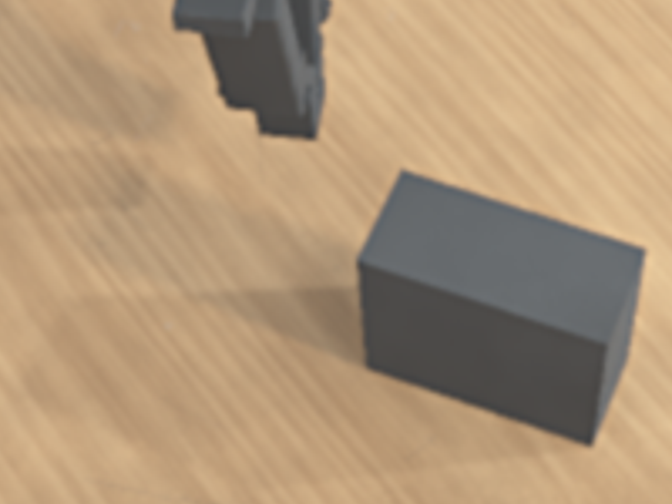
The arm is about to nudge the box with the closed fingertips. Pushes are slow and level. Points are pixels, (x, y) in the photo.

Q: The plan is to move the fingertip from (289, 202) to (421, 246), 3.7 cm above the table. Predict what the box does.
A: It slides along with almost no turn.
